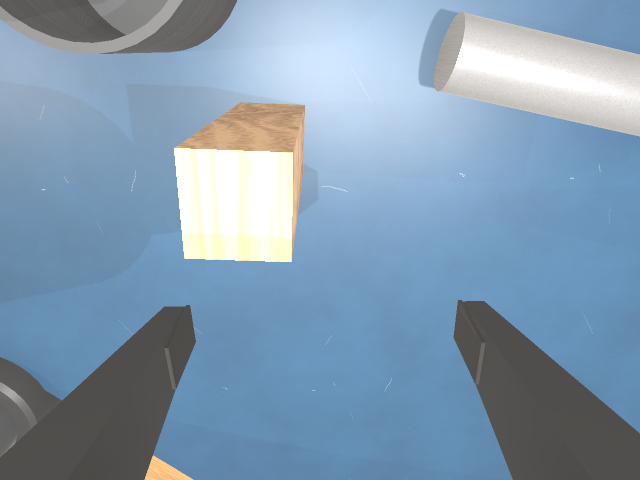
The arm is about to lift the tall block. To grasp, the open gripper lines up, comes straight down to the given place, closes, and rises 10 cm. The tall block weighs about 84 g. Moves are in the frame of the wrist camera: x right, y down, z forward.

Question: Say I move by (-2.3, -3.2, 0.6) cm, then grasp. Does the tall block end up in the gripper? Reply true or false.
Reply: false
